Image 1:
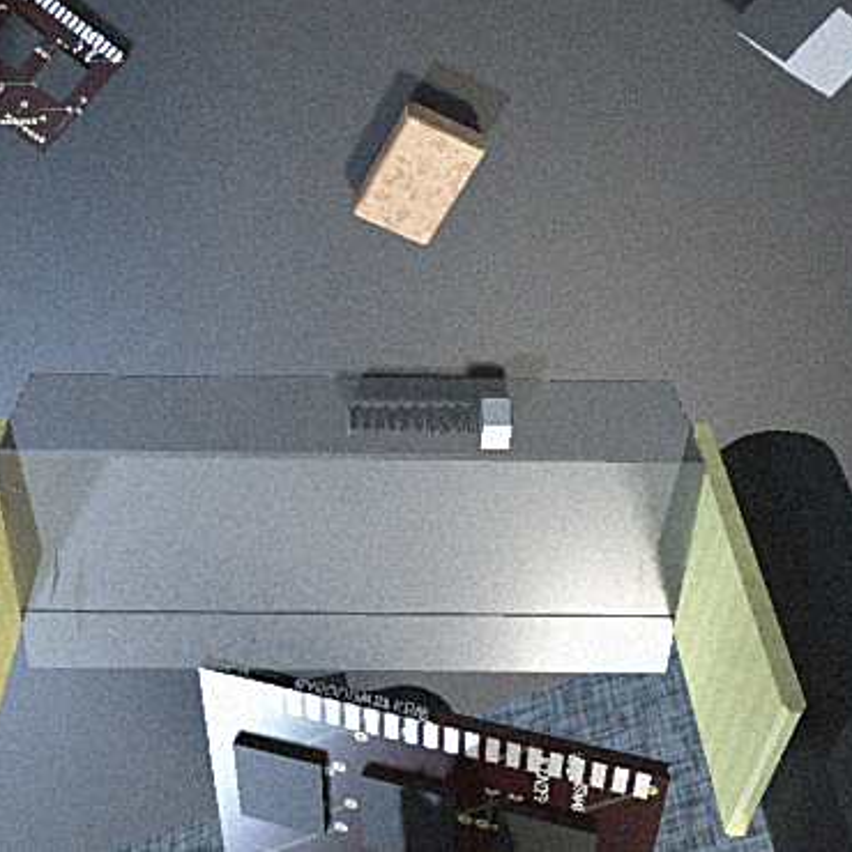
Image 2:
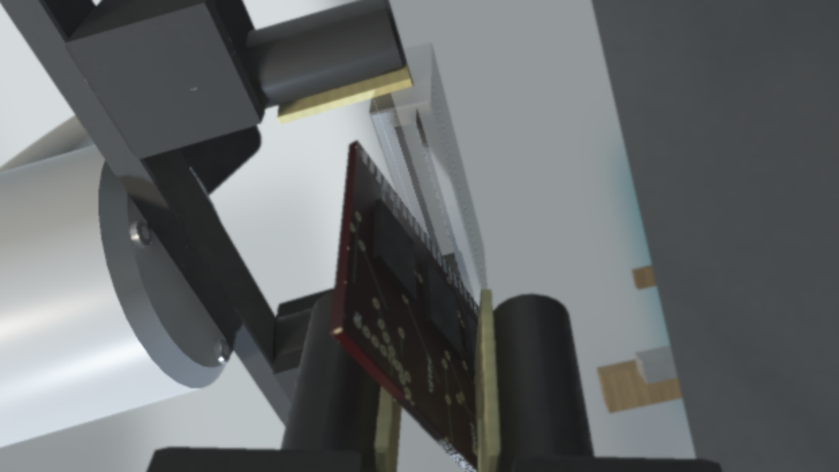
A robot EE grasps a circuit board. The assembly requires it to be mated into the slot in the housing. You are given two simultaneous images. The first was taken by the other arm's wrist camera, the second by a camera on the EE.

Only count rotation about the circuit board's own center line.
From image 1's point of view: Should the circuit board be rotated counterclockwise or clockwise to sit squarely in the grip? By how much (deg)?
Counterclockwise, 30°
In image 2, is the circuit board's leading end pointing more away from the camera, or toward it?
Away
